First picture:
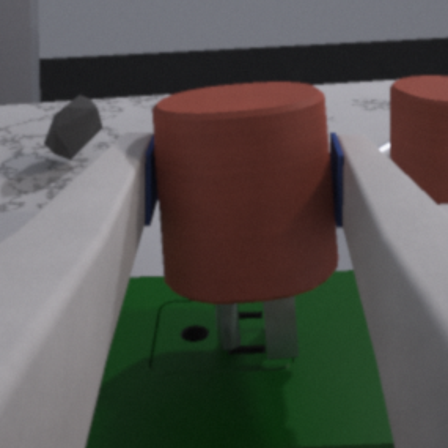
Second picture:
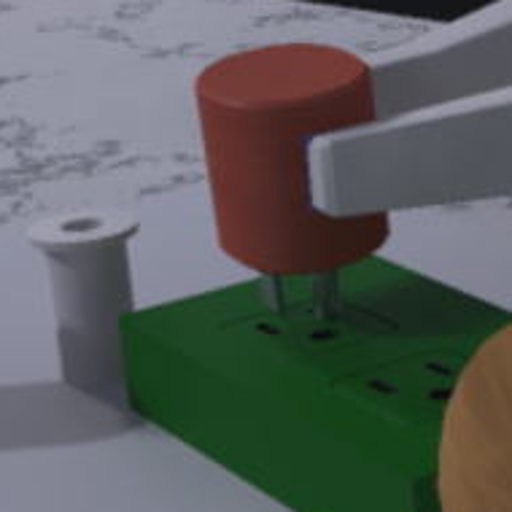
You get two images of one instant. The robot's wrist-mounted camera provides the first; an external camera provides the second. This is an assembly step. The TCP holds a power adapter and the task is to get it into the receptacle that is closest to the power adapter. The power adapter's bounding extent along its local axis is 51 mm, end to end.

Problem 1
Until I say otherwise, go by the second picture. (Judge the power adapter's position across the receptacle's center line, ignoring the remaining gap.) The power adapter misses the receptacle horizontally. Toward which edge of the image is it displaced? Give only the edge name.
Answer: right
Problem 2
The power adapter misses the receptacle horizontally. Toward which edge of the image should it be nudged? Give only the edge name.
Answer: left
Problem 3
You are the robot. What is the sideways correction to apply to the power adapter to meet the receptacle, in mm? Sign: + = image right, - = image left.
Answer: -1.5 mm
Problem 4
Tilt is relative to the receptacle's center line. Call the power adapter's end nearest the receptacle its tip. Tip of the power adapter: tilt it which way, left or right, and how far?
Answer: 1.9° to the left
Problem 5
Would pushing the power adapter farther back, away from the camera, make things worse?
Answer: Yes
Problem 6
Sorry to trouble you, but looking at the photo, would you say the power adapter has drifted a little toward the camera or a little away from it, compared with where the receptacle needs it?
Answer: away
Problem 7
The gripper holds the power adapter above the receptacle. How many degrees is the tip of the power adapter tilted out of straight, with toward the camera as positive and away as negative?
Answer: -5.5°
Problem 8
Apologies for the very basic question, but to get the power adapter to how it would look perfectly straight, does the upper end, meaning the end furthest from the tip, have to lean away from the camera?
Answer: Yes
